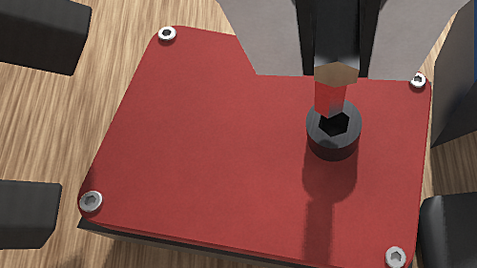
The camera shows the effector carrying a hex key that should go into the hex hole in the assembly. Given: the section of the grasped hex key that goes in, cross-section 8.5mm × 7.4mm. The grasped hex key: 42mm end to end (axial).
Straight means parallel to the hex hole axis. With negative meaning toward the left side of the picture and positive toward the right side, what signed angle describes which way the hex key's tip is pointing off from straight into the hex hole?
-2°

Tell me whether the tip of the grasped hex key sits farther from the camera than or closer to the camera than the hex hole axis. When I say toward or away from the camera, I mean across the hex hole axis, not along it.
farther

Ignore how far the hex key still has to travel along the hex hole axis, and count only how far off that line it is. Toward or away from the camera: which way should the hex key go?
Toward the camera

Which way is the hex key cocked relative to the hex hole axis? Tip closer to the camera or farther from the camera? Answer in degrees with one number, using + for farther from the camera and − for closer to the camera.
1

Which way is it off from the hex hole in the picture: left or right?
Left

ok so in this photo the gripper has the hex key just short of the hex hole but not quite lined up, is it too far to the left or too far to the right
too far to the left

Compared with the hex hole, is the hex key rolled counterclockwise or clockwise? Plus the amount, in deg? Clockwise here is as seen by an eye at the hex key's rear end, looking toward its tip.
counterclockwise, 9°
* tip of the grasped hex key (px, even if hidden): [328, 104]
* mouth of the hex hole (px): [334, 122]
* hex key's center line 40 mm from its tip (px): [338, 2]
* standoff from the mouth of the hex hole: 8.6 mm
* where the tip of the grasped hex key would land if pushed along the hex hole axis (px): [328, 118]
